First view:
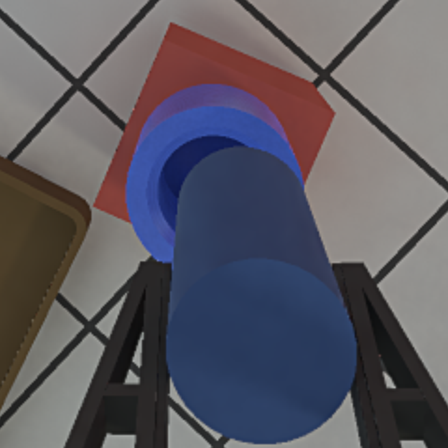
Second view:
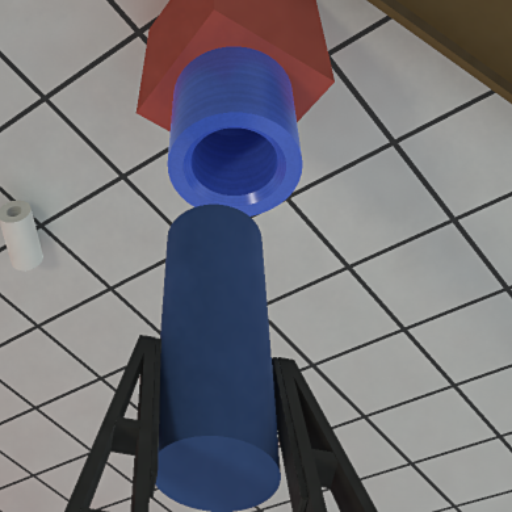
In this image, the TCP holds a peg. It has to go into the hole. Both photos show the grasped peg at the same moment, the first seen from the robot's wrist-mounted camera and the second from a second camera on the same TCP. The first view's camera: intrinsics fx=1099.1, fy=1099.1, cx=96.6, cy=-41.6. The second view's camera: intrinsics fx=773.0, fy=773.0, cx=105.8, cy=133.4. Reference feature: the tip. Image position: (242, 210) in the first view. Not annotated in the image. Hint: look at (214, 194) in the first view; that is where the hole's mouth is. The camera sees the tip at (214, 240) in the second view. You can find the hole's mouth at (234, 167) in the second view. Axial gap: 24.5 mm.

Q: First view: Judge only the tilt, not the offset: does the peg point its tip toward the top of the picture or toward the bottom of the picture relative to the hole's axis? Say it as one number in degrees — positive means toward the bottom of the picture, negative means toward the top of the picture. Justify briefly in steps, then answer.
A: Tip at (242, 210)
50 mm back along its center line: (257, 324)
If it were straight, that would be at (257, 311)
The difference has a component of 12.4 px toward the bottom of the picture
At about 8.25 px/mm, that's 12.4 / 8.25 = 1.5 mm
Its tail end leans asin(1.5 / 50) = 2° that way, so its tip points toward the top of the picture
Answer: -2

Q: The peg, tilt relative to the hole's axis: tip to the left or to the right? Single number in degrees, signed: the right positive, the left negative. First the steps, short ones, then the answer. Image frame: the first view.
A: Tip at (242, 210)
50 mm back along its center line: (257, 324)
If it were straight, that would be at (257, 311)
The difference has a component of 0.3 px to the left
At about 8.38 px/mm, that's 0.3 / 8.38 = 0.0 mm
Its tail end leans asin(0.0 / 50) = 0° that way
Answer: 0

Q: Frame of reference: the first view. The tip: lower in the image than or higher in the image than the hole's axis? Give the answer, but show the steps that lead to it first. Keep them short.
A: Tip at (242, 210), hole at (214, 194)
Gap along the axis ≈ 24.5 mm
Pushed straight in, it lands at (237, 178)
Its miss has a component of 16.4 px toward the top of the picture
Scale that way ≈ 5.29 px/mm
Offset = 16.4 / 5.29 = 3.1 mm
Answer: higher
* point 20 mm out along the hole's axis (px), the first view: (215, 221)
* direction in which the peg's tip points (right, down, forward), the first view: [0.10, -0.05, 0.99]
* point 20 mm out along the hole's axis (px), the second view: (235, 220)
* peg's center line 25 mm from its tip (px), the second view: (214, 323)
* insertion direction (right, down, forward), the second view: [0.12, -0.58, 0.81]
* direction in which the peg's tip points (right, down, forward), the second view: [0.11, -0.55, 0.82]
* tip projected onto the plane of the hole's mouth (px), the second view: (214, 174)

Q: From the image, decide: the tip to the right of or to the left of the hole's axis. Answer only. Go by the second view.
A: left

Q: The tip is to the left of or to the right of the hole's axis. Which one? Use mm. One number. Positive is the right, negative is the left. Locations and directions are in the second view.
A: -4.9

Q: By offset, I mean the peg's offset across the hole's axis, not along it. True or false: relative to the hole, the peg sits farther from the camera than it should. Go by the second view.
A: True

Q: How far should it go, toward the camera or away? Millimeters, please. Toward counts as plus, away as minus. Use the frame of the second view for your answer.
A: +2.1 mm
